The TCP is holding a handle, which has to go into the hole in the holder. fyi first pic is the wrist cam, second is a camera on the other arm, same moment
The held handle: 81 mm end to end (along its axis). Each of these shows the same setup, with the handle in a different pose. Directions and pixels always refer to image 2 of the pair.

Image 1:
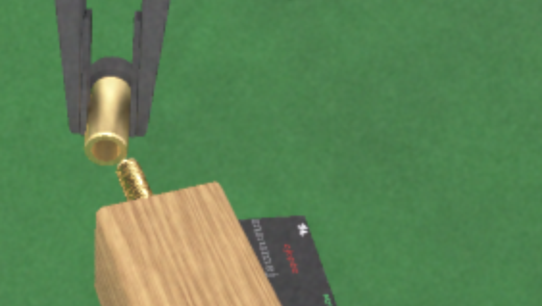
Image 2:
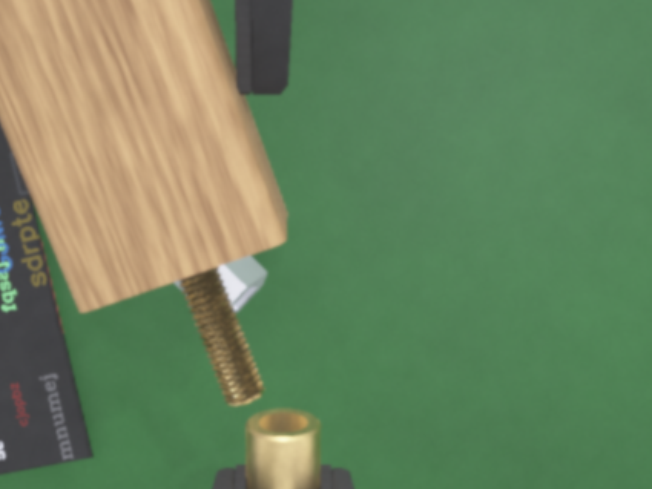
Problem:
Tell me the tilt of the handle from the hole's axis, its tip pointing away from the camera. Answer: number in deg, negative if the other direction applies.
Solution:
-3.3

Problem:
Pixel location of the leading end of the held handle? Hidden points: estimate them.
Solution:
(245, 397)

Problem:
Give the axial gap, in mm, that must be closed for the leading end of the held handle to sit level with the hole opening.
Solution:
2.8 mm

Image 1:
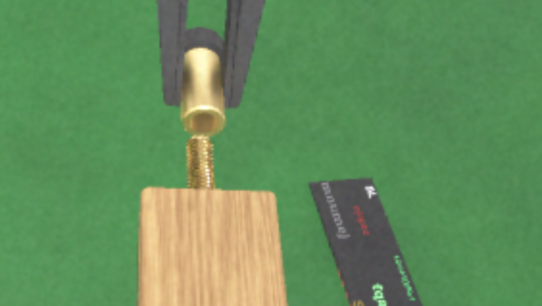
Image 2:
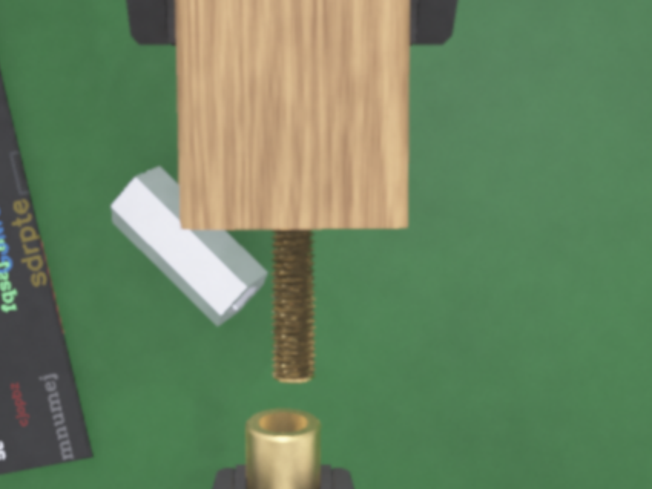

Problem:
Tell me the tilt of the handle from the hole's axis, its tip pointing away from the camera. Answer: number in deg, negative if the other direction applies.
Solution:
-8.0

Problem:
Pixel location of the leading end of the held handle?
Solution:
(293, 377)

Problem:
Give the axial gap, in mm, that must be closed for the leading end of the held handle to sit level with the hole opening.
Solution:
6.8 mm

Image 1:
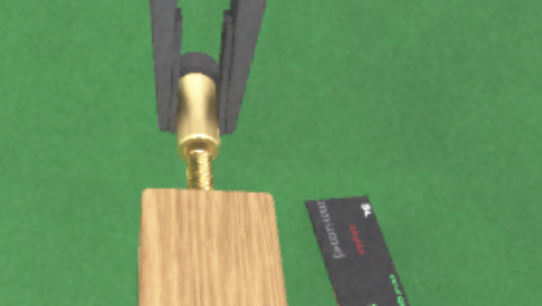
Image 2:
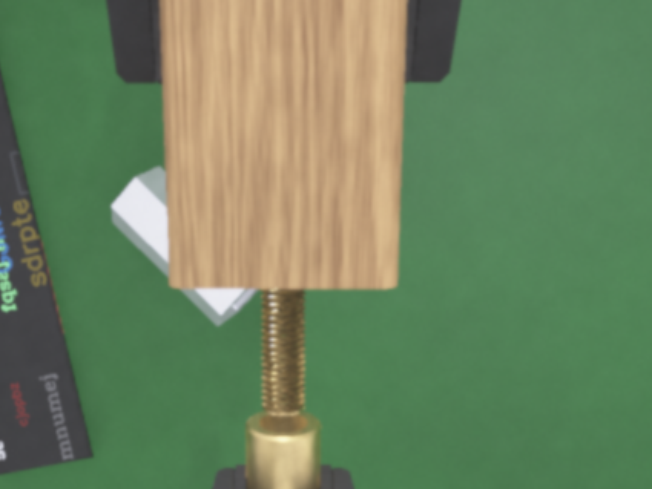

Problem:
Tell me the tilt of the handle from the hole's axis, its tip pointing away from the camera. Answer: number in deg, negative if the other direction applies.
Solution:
0.0

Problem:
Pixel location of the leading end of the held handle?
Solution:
(283, 408)

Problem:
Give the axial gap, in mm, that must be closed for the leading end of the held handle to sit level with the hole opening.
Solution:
2.1 mm

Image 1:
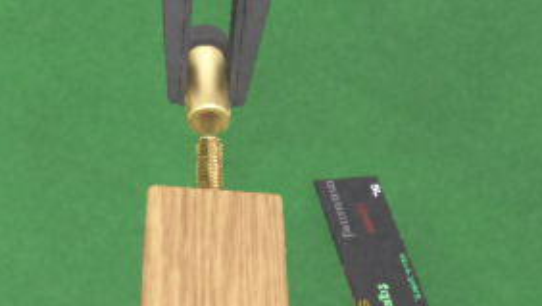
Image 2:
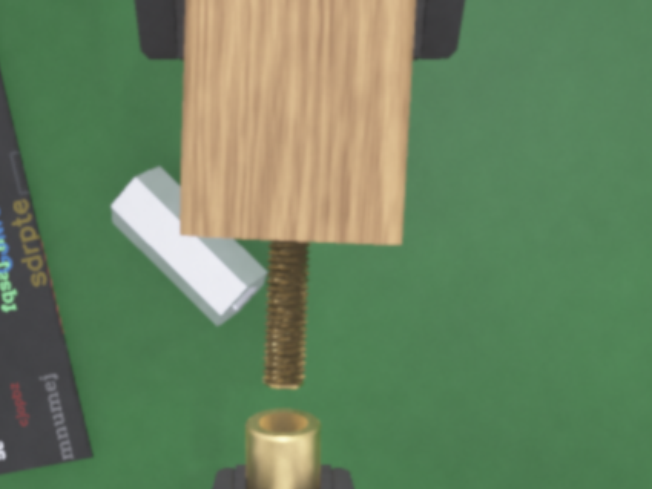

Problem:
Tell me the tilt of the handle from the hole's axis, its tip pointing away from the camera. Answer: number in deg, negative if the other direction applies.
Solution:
-7.6

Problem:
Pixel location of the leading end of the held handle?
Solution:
(283, 384)

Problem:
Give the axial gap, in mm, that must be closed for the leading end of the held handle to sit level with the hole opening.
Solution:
5.1 mm

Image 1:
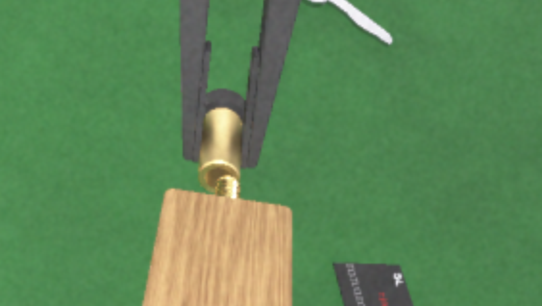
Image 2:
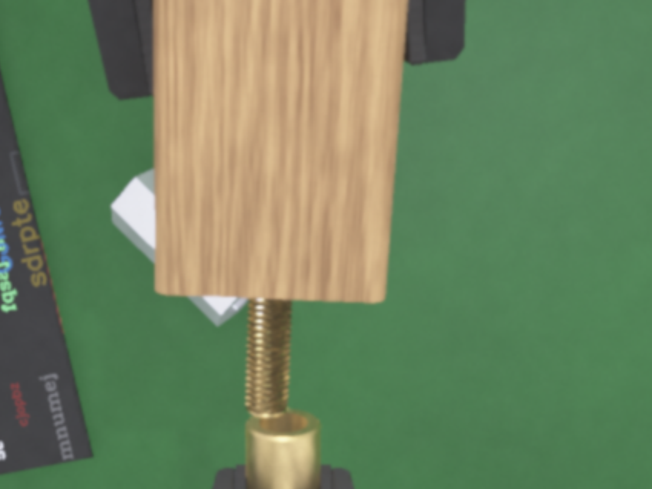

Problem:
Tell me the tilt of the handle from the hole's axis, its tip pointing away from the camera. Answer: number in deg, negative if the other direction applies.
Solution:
3.3

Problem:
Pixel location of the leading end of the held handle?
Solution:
(266, 409)

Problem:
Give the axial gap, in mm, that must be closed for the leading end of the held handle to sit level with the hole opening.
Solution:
2.0 mm

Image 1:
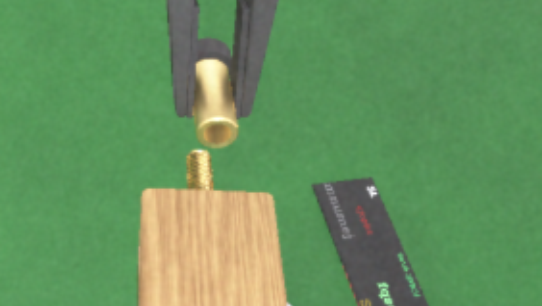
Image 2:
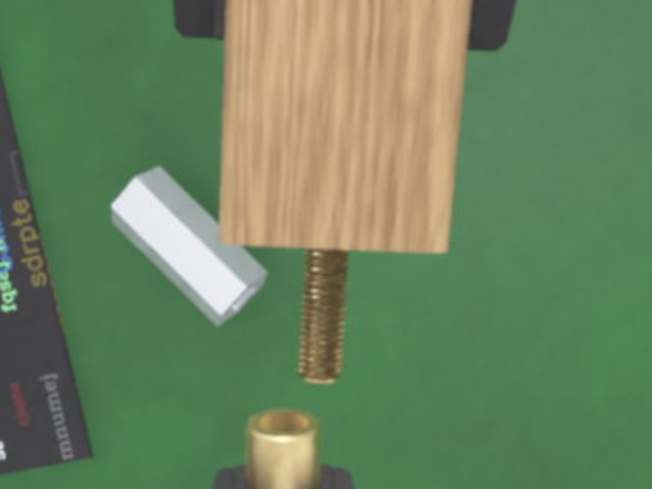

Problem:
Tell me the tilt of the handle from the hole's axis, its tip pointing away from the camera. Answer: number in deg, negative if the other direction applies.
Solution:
-0.2

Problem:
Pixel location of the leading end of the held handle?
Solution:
(319, 376)

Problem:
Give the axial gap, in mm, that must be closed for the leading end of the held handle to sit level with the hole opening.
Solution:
6.4 mm
